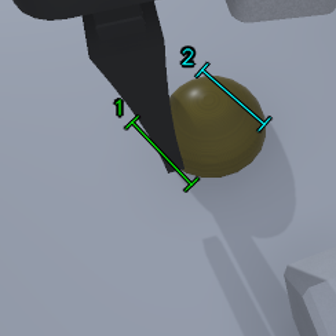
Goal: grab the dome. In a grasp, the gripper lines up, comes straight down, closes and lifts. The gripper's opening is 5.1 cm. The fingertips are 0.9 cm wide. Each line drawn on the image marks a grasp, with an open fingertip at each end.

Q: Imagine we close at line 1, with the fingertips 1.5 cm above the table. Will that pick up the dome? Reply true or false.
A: false
